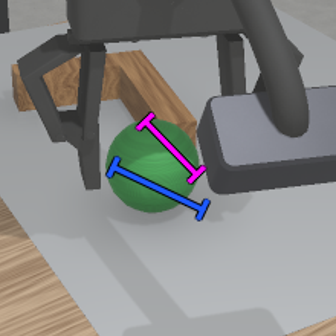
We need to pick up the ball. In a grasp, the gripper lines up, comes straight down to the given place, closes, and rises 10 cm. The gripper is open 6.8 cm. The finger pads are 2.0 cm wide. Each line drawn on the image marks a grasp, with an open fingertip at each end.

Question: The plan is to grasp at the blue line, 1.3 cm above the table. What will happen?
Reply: It's held firmly, and lifts cleanly.
